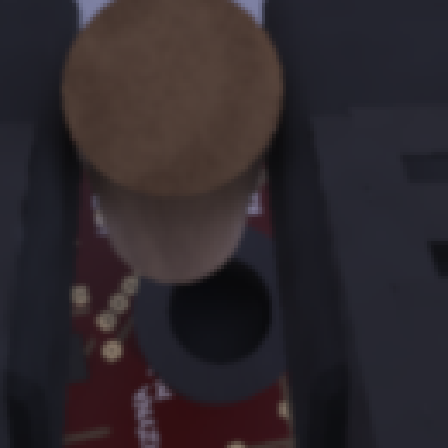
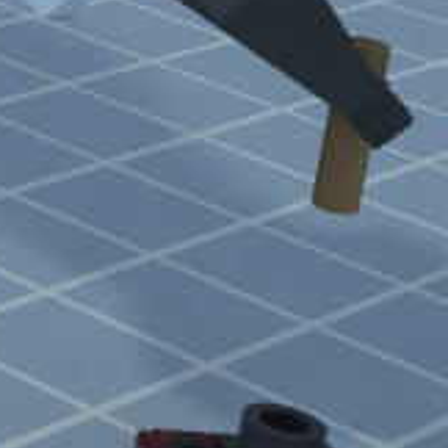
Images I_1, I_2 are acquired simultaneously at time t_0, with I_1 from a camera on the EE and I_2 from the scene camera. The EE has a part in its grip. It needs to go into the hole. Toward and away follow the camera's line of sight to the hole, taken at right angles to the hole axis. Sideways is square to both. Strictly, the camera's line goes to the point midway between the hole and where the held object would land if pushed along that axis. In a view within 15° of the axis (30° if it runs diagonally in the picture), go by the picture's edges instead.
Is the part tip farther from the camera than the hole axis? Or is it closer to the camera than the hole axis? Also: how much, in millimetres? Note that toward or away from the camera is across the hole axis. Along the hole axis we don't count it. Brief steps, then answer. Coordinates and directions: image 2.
Lower end at (334, 205), hole at (284, 421)
Gap along the axis ≈ 42.3 mm
Pushed straight in, it lands at (293, 414)
Its miss has a component of 9.3 px farther from the camera
Scale that way ≈ 2.15 px/mm
Offset = 9.3 / 2.15 = 4.3 mm
=> farther, 4.3 mm
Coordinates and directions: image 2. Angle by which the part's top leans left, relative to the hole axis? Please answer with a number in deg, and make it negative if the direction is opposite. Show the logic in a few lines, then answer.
Lower end at (334, 205)
30 mm back along its center line: (364, 52)
If it were straight, that would be at (364, 52)
The difference has a component of 0.0 px right
At about 5.88 px/mm, that's 0.0 / 5.88 = 0.0 mm
Its top leans asin(0.0 / 30) = 0° that way
=> 0
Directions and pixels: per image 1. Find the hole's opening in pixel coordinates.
(220, 309)
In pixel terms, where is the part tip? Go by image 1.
(174, 210)
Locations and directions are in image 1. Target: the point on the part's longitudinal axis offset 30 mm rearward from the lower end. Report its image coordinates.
(172, 96)
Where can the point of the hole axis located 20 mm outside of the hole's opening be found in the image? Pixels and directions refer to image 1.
(227, 287)
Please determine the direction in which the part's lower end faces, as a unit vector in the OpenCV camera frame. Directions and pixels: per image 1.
[-0.02, 0.34, 0.94]
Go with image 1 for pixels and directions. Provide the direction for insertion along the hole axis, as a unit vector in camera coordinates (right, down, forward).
[-0.02, 0.34, 0.94]
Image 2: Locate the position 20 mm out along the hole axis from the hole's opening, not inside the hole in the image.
(303, 323)
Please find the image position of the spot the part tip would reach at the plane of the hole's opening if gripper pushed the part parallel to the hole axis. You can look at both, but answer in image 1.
(176, 282)
